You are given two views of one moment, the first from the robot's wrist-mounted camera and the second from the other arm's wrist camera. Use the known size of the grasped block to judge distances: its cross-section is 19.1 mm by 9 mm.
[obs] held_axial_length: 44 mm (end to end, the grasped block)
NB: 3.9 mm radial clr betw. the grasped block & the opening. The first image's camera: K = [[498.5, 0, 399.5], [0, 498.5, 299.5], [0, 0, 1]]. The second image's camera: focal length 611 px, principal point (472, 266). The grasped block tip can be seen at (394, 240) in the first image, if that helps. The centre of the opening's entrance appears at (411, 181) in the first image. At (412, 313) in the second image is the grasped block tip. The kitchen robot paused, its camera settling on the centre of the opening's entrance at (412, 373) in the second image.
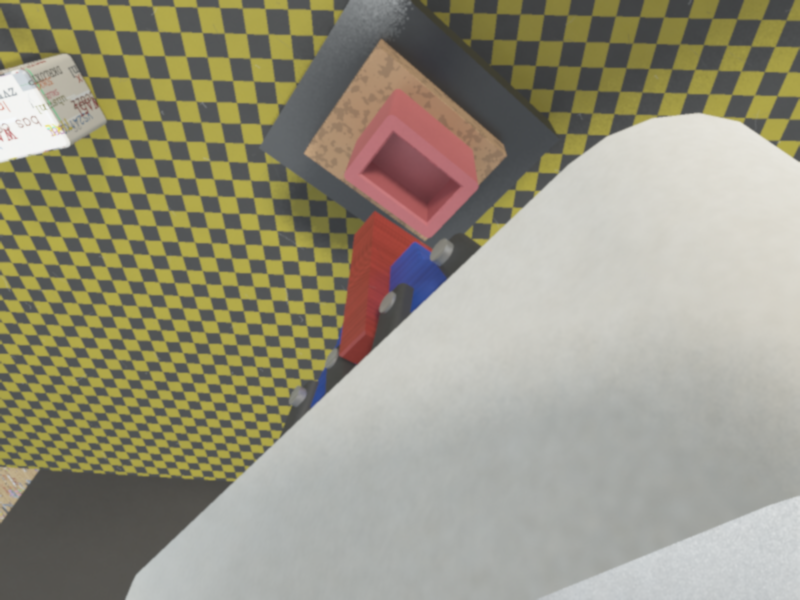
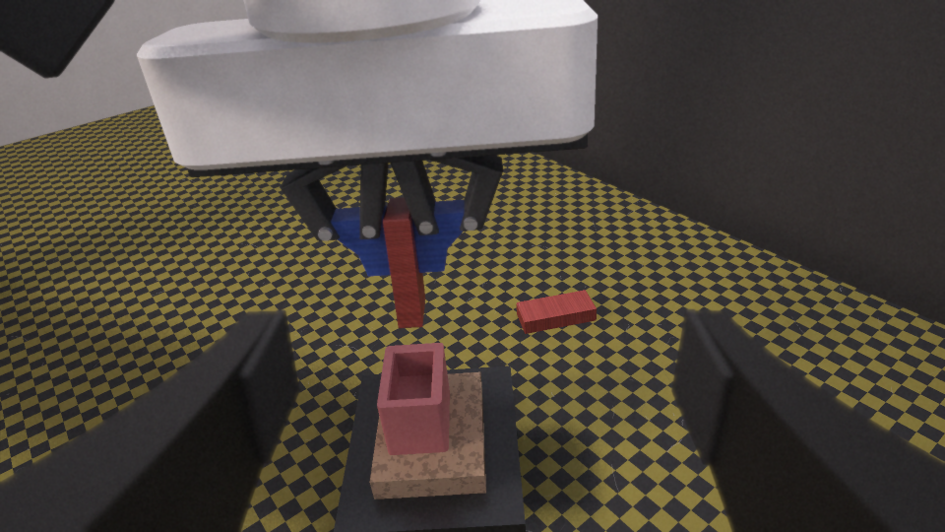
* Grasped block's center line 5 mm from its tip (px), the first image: (393, 251)
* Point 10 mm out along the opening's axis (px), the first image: (409, 194)
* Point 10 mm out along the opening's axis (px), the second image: (408, 355)
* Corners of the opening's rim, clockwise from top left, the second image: (394, 352), (433, 349), (430, 396), (388, 399)
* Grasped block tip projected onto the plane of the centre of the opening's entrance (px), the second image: (422, 373)
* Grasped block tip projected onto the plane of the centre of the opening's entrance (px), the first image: (400, 189)
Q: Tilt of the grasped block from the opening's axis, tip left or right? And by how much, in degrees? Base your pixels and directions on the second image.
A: Left, 2°
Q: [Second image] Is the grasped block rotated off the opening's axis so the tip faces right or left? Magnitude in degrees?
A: Left, 2°
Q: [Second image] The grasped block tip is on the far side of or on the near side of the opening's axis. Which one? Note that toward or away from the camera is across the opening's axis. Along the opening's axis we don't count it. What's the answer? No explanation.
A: Near side
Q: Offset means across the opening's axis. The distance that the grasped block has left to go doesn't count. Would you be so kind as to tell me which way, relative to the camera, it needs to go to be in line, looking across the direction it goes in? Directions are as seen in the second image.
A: Away from the camera
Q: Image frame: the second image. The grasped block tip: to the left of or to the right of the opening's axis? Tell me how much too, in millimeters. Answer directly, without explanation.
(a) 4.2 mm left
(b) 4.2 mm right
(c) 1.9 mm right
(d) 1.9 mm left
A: b
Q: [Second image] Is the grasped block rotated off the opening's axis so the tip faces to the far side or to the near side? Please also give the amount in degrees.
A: Near side, 5°
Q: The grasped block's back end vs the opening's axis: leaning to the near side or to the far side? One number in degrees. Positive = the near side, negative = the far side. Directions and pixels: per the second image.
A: -5
